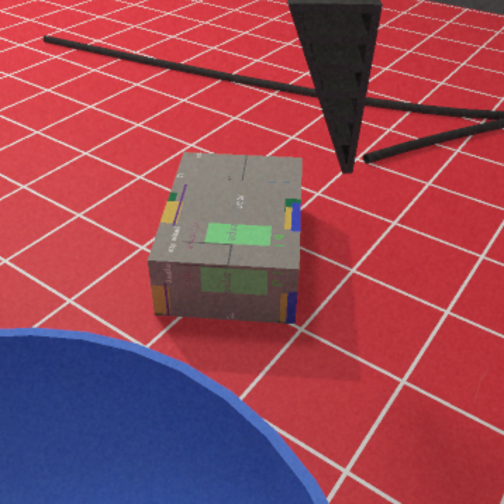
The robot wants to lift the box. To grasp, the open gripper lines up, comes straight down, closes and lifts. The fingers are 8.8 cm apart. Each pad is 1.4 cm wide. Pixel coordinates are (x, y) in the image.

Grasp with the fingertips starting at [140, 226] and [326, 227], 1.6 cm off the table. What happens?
It's held firmly, and lifts cleanly.
